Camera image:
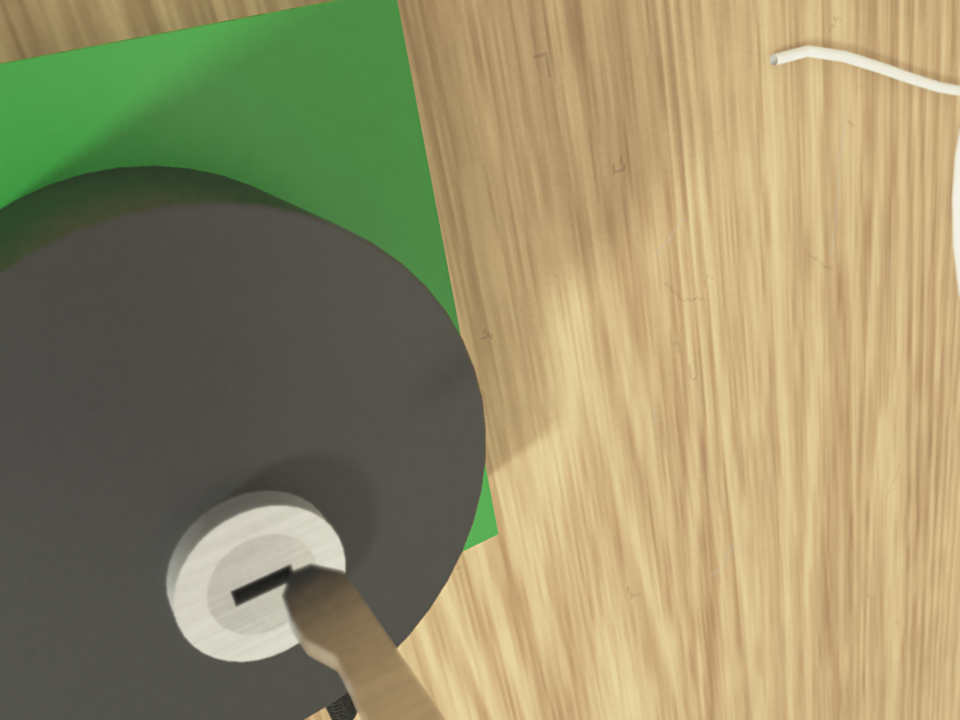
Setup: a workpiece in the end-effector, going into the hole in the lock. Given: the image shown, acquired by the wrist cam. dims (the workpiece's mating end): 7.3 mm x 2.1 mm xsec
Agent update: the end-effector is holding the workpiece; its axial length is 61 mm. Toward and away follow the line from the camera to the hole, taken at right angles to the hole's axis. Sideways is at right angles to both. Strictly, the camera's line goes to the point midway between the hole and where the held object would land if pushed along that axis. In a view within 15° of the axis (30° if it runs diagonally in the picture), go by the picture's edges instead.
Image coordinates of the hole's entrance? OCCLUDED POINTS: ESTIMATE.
(263, 584)
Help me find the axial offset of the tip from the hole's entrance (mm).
9
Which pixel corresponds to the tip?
(302, 574)
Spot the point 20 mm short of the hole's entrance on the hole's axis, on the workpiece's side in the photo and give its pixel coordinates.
(320, 685)
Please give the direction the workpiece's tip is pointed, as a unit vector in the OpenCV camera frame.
[-0.52, -0.40, 0.76]
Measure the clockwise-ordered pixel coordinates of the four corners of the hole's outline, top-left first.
(230, 591), (291, 563), (295, 578), (235, 606)
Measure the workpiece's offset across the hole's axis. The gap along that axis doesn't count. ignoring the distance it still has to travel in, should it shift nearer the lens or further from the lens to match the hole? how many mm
further from the lens, 5 mm
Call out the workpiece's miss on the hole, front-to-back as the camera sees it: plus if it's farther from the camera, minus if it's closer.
-5 mm
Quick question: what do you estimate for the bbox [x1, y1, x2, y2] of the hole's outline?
[230, 563, 295, 606]
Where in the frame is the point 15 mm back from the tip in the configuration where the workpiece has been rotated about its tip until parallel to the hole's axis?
(353, 652)
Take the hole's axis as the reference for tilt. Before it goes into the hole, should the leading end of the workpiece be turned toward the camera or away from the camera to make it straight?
away
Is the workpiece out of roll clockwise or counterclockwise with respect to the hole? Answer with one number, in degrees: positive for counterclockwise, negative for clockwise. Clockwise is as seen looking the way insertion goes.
-4.5
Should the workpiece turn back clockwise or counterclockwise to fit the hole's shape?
counterclockwise
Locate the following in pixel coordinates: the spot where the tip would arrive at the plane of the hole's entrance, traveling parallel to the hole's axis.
(276, 534)
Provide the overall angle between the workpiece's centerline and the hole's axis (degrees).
7.5
